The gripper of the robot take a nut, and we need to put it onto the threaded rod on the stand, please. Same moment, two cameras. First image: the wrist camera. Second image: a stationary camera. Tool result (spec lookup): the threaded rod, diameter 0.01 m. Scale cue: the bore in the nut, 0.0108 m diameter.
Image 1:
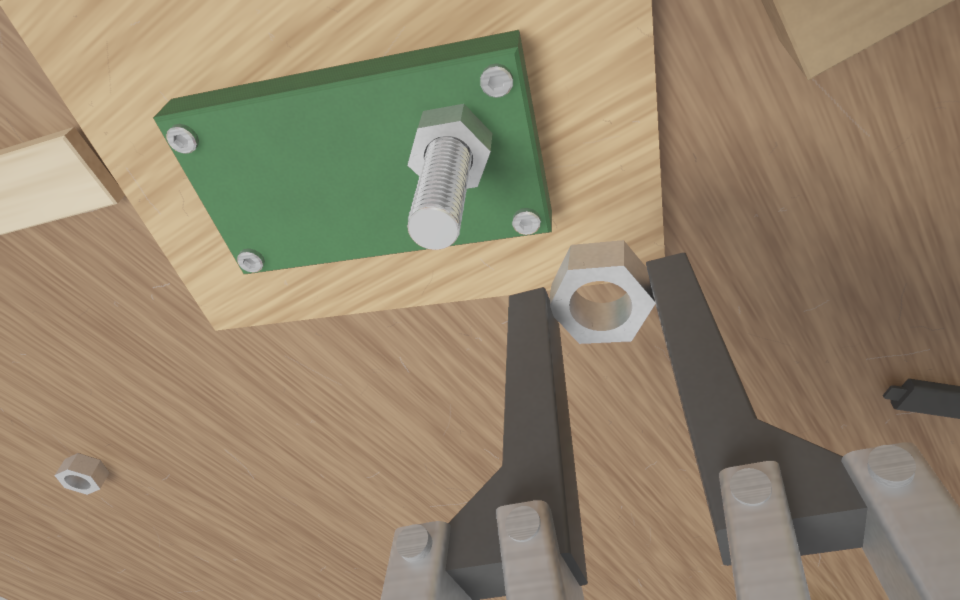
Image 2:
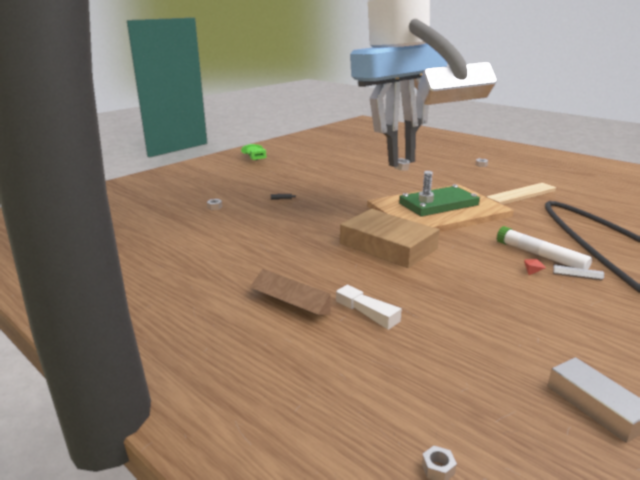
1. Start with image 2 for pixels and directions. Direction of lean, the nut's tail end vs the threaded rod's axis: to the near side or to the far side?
Near side
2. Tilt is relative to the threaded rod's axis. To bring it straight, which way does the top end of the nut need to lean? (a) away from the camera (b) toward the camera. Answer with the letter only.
a
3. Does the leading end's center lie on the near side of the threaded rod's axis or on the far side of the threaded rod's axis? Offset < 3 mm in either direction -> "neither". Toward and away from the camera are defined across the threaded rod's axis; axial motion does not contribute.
Near side
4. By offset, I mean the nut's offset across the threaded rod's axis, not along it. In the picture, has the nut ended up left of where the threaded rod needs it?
Yes
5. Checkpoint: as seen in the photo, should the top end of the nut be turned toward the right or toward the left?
left
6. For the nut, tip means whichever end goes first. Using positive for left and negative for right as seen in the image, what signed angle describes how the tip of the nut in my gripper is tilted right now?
7°
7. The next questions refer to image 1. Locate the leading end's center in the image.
[601, 279]
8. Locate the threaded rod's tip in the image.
[433, 229]
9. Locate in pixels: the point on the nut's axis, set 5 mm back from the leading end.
[601, 294]
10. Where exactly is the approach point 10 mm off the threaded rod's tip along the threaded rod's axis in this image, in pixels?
[425, 263]
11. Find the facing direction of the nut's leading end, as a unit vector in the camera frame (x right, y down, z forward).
[0.17, -0.58, 0.79]
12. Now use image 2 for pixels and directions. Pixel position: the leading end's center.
[401, 168]
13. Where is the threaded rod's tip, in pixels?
[428, 172]
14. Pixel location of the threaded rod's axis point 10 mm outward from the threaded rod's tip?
[429, 163]
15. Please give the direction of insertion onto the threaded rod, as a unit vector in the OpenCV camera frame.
[0.00, 0.90, 0.43]
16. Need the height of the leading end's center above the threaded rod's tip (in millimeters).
5 mm
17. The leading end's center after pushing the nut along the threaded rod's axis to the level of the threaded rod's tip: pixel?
[400, 172]
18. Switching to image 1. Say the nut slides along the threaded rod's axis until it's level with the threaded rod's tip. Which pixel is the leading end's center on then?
[599, 260]
